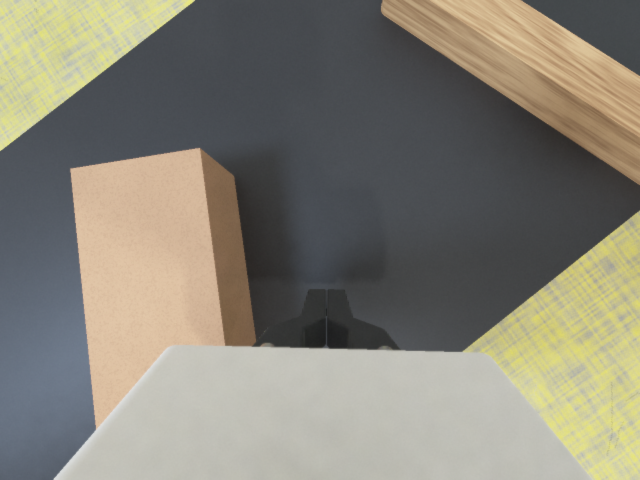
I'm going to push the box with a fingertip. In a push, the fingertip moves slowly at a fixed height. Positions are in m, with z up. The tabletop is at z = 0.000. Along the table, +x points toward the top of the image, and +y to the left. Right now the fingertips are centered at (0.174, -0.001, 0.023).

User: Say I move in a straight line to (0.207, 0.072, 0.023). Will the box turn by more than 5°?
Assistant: Yes

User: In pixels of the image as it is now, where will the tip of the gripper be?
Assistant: (182, 236)

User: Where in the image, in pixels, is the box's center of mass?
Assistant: (177, 283)

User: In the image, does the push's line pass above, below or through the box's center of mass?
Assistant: Above it

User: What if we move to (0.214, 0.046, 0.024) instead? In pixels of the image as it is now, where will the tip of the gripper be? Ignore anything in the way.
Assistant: (232, 222)

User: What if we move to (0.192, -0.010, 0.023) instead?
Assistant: (345, 266)

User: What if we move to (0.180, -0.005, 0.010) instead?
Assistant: (333, 287)

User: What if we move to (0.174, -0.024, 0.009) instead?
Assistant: (369, 297)
